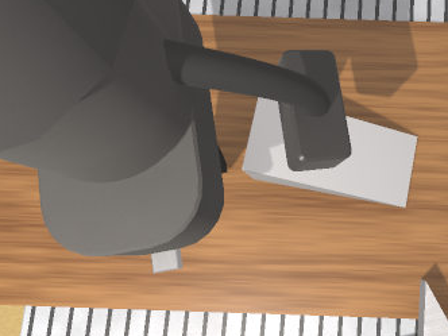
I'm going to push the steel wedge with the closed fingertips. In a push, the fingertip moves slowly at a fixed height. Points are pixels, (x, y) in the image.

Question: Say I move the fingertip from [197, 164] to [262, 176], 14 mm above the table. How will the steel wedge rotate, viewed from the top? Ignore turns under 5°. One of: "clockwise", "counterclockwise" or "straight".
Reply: counterclockwise
